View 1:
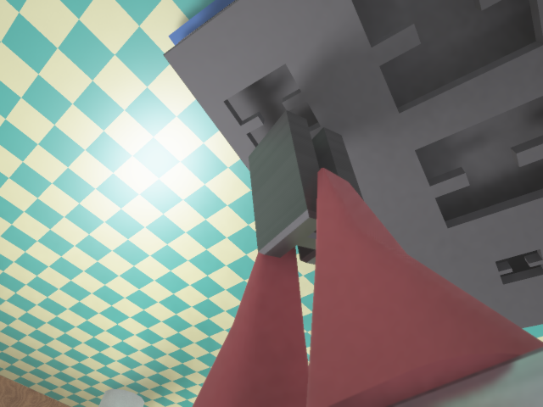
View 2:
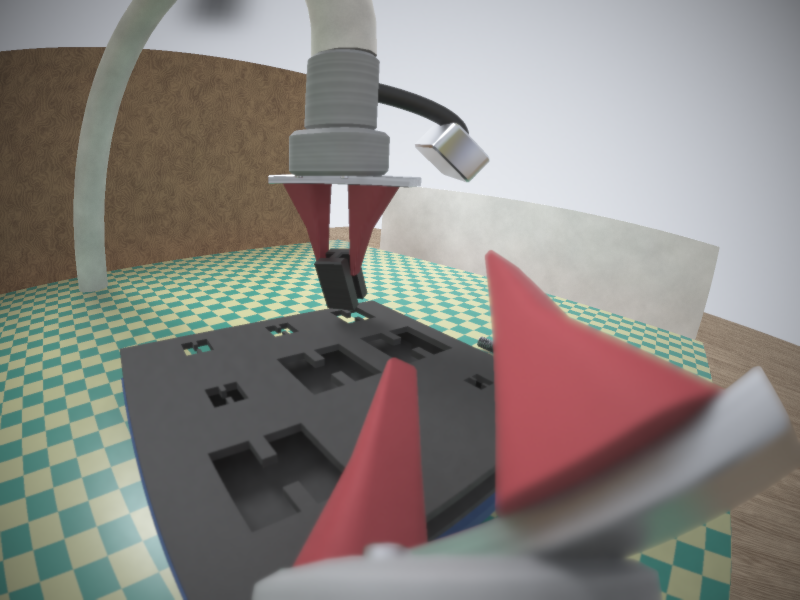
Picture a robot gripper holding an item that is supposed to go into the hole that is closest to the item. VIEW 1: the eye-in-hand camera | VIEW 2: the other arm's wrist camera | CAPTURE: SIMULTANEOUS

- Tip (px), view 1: (293, 143)
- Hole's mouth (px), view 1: (272, 114)
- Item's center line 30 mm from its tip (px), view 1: (309, 217)
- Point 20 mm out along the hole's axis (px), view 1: (267, 139)
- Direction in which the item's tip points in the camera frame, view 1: [-0.10, -0.80, 0.59]
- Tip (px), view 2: (348, 301)
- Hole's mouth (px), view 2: (352, 314)
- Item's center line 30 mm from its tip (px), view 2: (338, 266)
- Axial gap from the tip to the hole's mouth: 13.2 mm
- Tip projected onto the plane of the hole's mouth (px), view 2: (347, 318)
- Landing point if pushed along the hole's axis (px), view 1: (294, 126)
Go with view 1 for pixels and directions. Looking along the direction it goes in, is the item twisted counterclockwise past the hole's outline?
Yes.
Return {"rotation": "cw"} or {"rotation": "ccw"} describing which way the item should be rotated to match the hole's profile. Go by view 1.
{"rotation": "cw"}
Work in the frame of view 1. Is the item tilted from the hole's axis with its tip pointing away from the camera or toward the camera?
Toward
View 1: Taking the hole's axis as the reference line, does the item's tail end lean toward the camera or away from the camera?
Away
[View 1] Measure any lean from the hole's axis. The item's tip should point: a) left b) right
b
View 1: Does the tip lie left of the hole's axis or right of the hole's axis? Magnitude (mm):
Right, 8.7 mm
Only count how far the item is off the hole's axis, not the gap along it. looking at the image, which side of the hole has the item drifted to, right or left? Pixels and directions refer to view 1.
right
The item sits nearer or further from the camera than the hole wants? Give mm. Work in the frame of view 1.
Further, 4.0 mm.
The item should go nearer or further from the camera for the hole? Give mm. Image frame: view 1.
Nearer, 4.0 mm.
